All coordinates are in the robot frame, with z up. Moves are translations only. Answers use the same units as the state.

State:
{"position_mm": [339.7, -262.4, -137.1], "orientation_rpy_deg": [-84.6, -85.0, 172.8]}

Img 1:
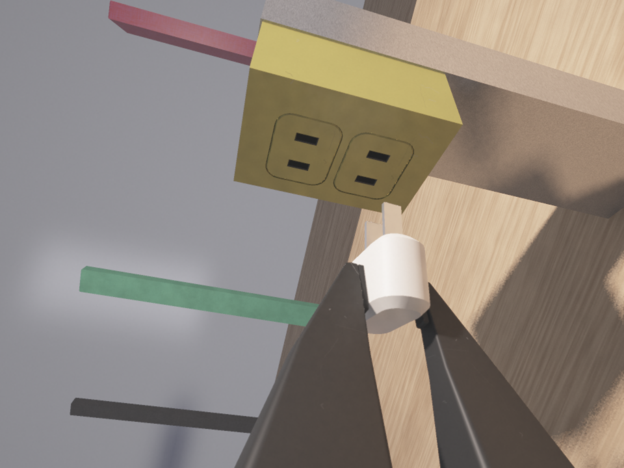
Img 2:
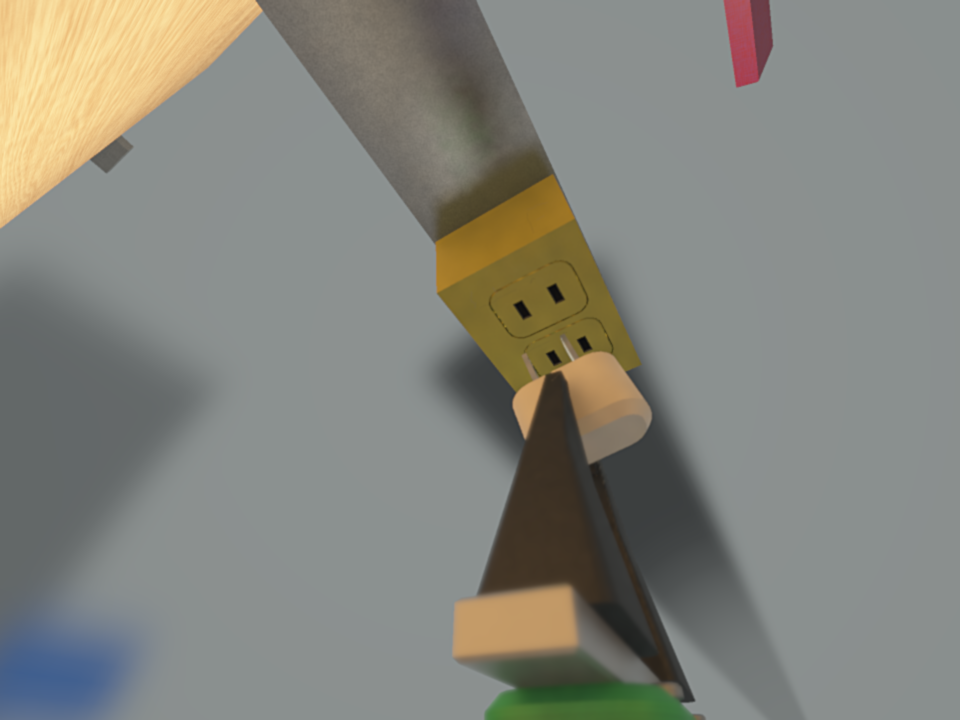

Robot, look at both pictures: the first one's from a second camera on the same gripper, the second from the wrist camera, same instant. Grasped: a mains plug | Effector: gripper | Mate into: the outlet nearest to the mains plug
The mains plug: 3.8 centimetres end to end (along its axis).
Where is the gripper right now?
[339.7, -262.4, -137.1]
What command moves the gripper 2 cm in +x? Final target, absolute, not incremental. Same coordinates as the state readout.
[359.7, -262.4, -137.1]
